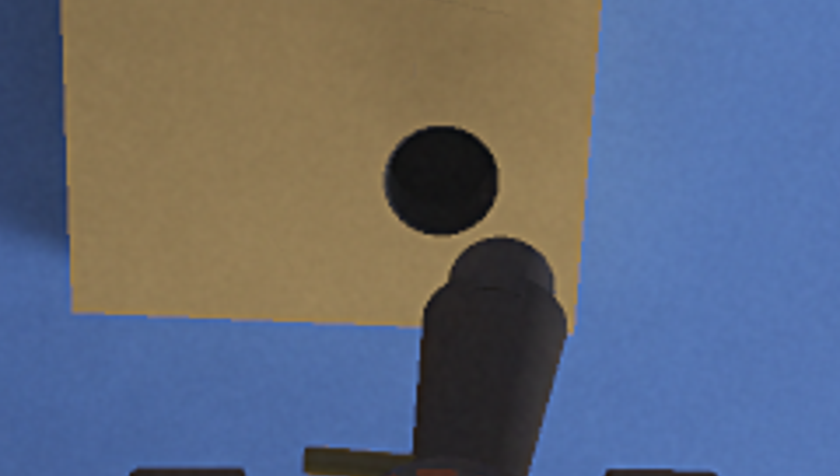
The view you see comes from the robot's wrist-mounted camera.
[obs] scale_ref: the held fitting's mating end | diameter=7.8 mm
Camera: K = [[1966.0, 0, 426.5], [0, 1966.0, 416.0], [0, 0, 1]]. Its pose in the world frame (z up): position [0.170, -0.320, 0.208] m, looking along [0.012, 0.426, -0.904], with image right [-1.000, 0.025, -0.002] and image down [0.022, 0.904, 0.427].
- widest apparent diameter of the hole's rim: 108 px
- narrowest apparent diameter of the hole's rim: 103 px
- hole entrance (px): (441, 181)

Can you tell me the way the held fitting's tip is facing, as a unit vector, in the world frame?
[-0.10, 0.01, -1.00]
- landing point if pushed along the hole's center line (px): (493, 188)
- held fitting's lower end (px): (501, 285)

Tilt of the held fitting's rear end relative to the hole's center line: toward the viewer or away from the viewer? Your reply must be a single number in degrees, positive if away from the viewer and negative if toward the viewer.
-1

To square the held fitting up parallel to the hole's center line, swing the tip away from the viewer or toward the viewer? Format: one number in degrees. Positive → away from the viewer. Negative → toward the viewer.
-1

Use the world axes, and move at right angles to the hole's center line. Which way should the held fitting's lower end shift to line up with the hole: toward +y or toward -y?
-y
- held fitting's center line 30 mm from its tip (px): (468, 472)
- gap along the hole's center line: 21.8 mm

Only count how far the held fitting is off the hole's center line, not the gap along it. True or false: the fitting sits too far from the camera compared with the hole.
True

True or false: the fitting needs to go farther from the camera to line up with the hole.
False

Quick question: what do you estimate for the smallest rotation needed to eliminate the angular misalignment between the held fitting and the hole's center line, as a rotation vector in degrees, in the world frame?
[0, -6, 0]
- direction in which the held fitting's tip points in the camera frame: [0.10, -0.42, 0.90]
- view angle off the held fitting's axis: 21 deg
